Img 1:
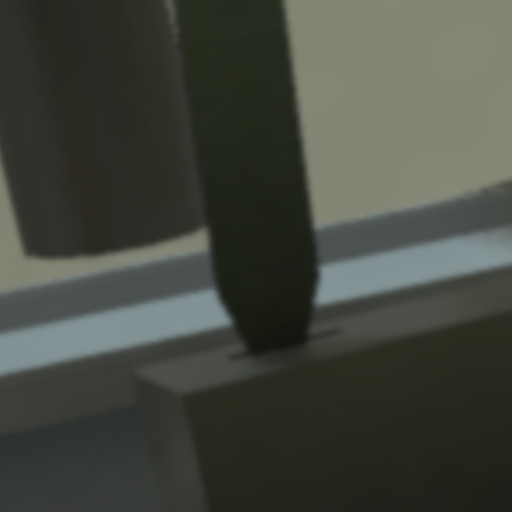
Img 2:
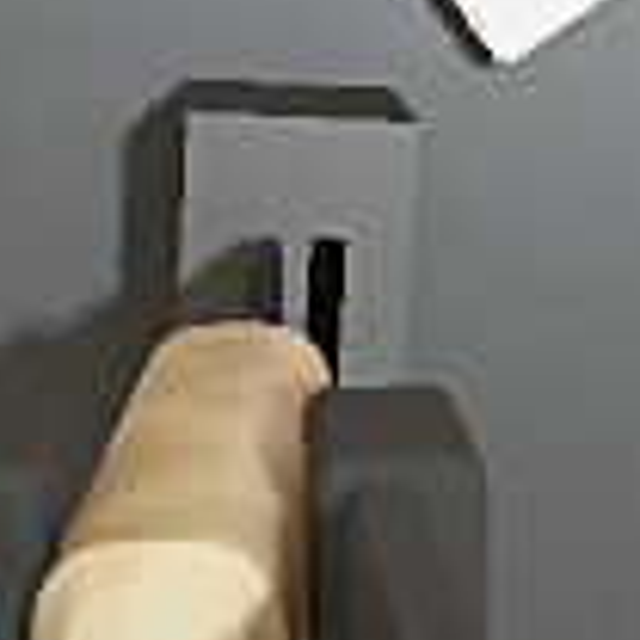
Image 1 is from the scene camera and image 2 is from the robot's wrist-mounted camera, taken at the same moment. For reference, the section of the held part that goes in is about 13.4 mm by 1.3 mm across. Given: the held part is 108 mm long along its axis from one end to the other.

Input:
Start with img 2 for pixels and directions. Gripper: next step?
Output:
Swing the held part's rear end 6 degrees right, pivoting on its tip. Roll it 4 degrees clockwise, as seen from its rear end. Move the held part 4 mm right and 3 mm toward the bottom of the picture. Then slide it straight in.
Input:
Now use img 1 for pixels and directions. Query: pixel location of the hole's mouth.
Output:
(285, 344)
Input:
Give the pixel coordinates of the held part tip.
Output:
(278, 350)
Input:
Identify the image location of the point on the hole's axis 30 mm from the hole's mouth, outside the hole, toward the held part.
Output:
(233, 95)
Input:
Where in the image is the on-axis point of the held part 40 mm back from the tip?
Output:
(229, 8)
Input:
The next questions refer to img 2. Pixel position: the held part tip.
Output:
(278, 294)
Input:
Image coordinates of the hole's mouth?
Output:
(323, 323)
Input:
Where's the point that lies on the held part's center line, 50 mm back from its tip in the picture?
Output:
(236, 430)
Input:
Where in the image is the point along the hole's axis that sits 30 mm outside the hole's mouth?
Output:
(343, 391)
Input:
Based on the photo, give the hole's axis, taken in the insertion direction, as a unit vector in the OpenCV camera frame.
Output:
[-0.01, -0.22, 0.98]
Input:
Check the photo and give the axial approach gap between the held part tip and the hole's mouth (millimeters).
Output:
0 mm
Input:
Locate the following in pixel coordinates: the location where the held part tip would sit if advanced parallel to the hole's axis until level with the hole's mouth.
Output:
(278, 294)
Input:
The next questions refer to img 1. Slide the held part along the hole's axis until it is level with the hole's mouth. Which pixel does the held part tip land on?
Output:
(278, 353)
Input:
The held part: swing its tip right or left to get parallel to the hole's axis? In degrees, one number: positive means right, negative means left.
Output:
4
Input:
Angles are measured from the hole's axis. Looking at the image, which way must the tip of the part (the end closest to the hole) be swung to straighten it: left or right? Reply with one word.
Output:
right
